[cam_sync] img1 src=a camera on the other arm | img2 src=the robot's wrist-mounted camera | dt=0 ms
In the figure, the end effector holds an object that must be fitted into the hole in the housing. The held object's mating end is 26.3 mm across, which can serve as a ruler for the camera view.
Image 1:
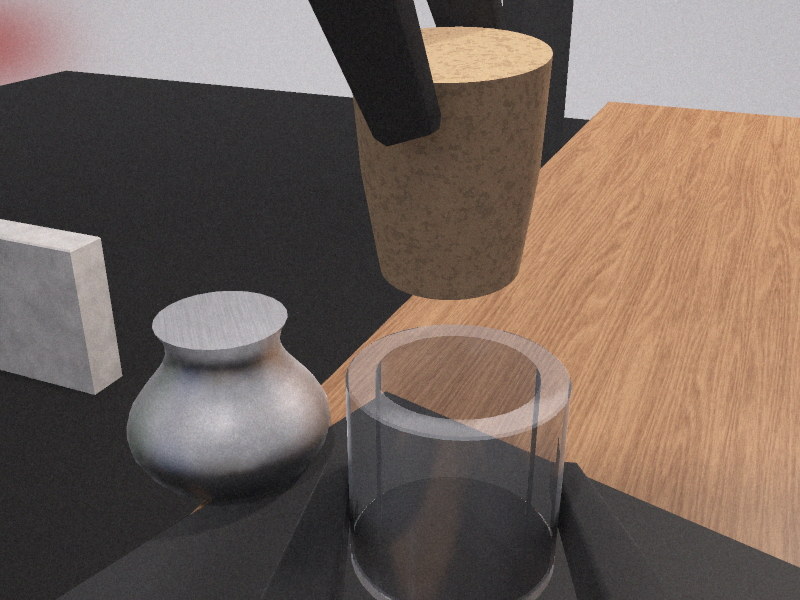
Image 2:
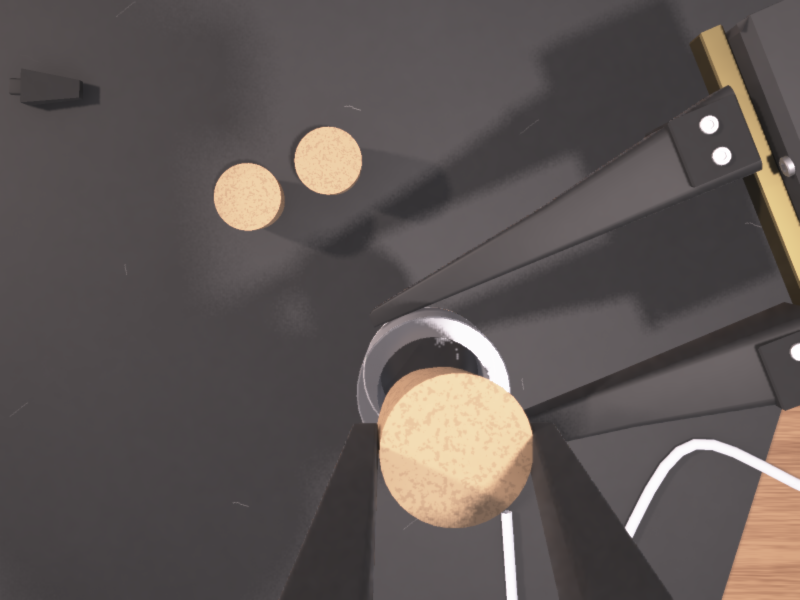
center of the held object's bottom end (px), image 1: (449, 264)
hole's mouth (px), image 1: (457, 374)
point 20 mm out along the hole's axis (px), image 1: (461, 261)
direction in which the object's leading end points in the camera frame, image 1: [0.03, 0.85, 0.52]
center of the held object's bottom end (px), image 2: (430, 418)
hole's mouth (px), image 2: (433, 393)
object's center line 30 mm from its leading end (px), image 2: (454, 447)
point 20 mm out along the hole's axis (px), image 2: (437, 408)
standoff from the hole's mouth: 18.6 mm
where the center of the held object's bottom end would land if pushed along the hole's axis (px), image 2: (427, 403)
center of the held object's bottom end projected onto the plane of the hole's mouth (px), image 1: (446, 367)
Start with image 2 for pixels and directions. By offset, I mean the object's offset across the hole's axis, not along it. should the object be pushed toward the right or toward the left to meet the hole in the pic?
toward the right
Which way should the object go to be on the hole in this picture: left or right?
right
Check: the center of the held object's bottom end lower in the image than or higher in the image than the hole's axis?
lower
